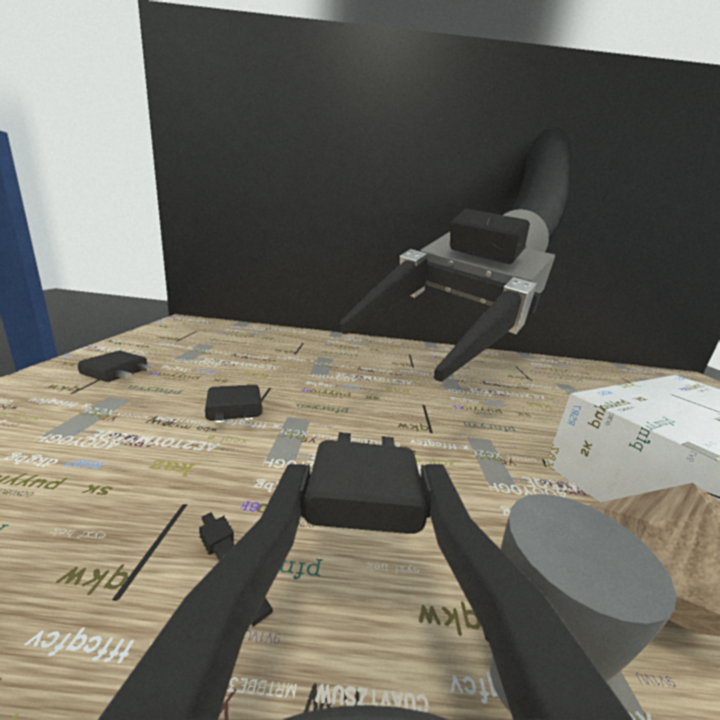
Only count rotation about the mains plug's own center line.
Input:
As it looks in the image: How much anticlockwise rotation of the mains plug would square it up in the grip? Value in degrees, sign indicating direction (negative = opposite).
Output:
+6
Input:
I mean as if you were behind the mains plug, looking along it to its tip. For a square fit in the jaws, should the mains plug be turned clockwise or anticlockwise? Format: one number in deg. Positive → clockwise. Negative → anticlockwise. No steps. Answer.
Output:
-6
